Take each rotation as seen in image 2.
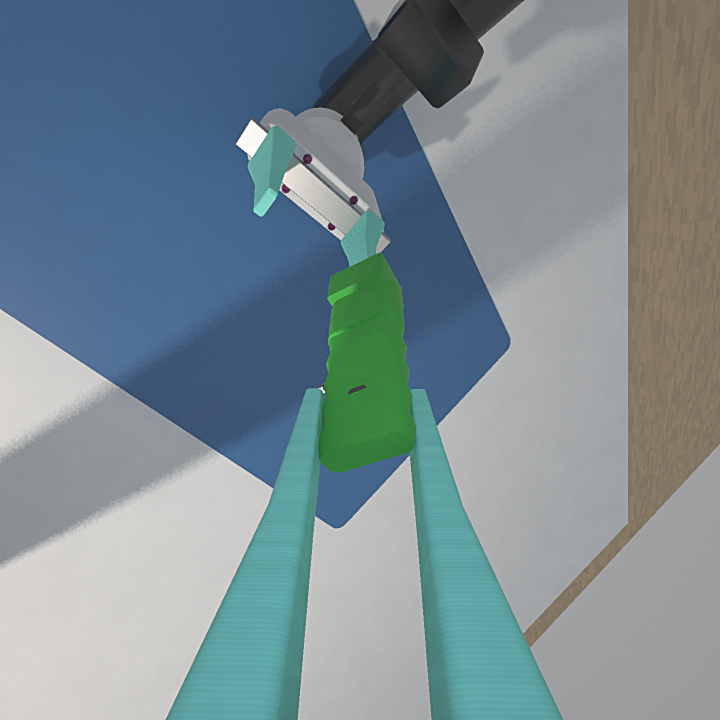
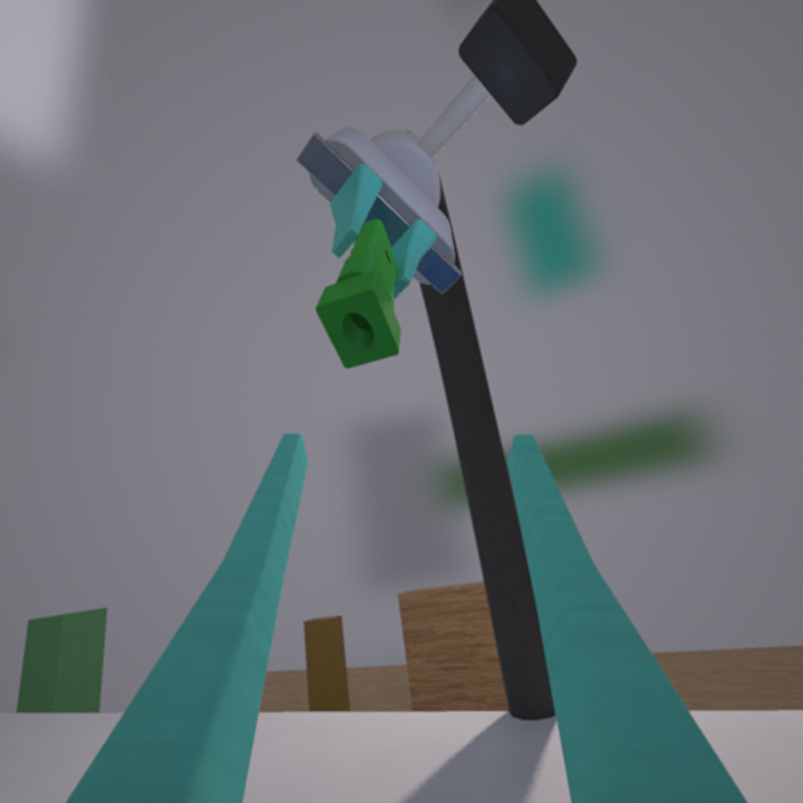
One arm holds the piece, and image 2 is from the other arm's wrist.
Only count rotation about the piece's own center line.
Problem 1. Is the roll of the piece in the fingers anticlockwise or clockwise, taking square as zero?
clockwise
